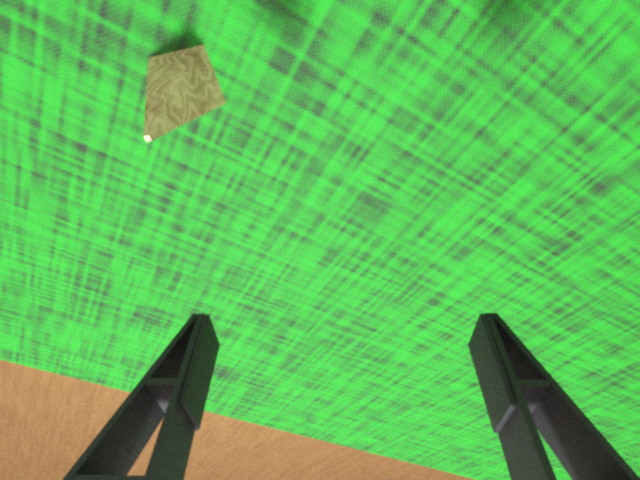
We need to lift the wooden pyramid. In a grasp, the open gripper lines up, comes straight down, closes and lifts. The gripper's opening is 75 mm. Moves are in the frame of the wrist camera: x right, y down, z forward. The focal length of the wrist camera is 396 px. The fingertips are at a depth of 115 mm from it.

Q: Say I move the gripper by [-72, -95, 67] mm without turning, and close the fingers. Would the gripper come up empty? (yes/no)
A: no

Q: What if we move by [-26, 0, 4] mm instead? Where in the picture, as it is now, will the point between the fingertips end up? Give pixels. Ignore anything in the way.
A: [254, 326]

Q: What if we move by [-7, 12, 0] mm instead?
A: [317, 370]

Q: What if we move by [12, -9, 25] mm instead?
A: [372, 287]

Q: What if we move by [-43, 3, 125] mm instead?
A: [260, 287]

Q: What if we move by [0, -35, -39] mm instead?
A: [354, 193]

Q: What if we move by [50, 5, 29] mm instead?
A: [475, 326]

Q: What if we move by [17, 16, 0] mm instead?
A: [401, 385]

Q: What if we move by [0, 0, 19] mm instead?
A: [339, 316]
